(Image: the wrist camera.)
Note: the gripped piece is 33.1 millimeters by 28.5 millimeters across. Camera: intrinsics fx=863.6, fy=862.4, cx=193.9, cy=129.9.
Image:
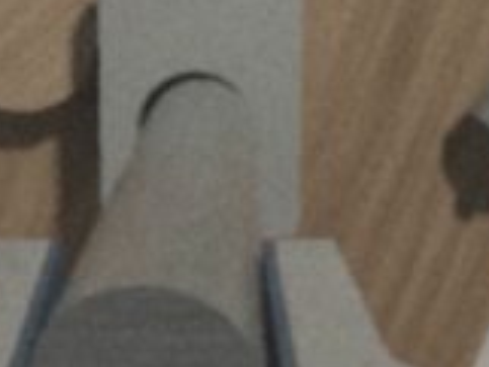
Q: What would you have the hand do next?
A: Swing the gripped piece's back end 3.7° right and 6.4° up in the image, pivoting on its tip. Shift the gripped piece 1.9 mm left. Then slide it straight in.
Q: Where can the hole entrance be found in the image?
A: [194, 129]
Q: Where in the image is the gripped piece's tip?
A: [202, 134]
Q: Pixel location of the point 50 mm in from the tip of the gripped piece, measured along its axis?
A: [188, 197]
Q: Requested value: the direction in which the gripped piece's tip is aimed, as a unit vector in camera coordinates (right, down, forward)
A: [0.06, -0.25, 0.97]
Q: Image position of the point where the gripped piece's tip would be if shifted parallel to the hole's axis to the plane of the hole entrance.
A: [202, 130]
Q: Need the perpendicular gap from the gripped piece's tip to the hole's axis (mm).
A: 1.9 mm
